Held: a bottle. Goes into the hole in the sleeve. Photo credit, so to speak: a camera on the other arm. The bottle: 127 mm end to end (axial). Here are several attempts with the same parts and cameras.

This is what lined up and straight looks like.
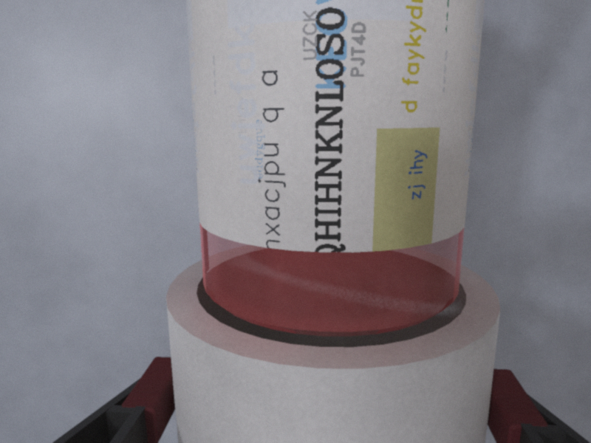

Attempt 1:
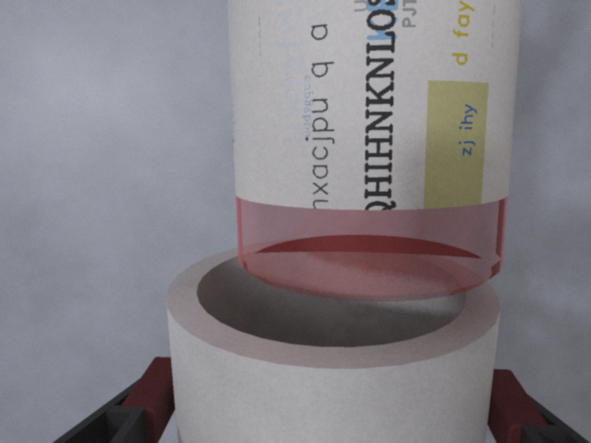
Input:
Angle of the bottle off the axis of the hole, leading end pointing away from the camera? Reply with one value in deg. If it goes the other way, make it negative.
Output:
-3

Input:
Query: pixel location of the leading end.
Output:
(364, 259)

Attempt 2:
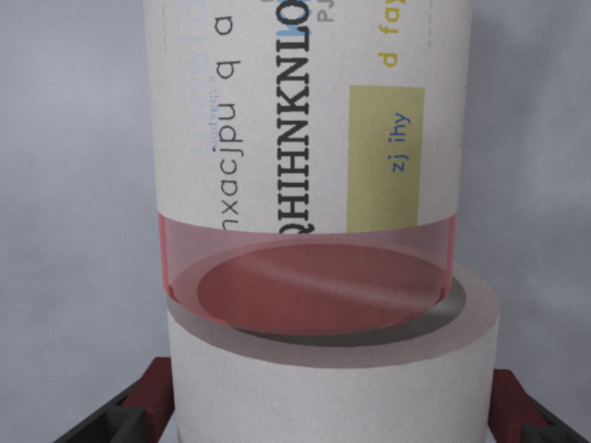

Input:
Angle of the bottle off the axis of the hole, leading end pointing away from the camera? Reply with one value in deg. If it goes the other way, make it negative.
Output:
-2

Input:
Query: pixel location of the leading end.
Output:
(305, 276)

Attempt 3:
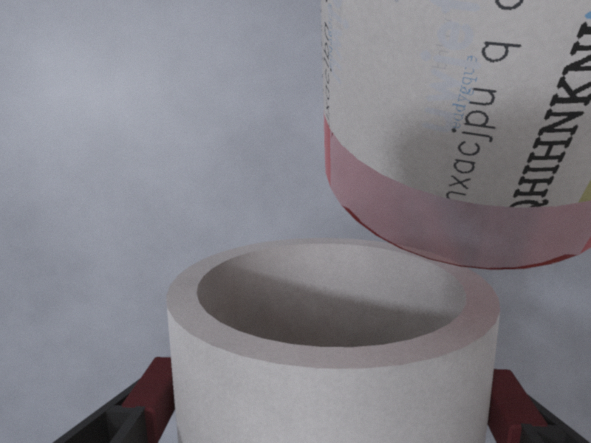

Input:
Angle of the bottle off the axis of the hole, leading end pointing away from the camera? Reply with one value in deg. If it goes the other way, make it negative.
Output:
+32

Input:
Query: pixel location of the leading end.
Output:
(461, 166)

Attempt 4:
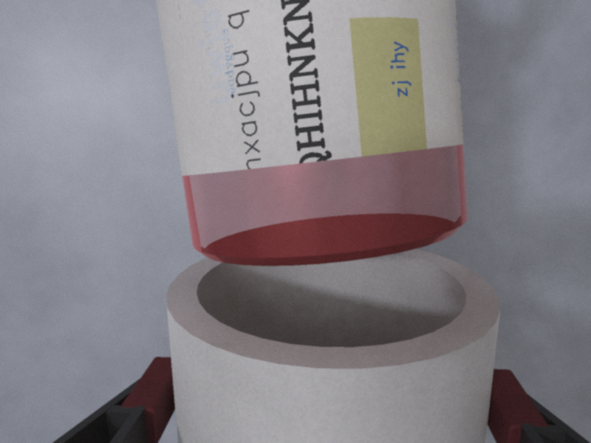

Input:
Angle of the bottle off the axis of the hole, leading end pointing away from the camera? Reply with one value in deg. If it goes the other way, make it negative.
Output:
-5

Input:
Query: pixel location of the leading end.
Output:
(327, 233)
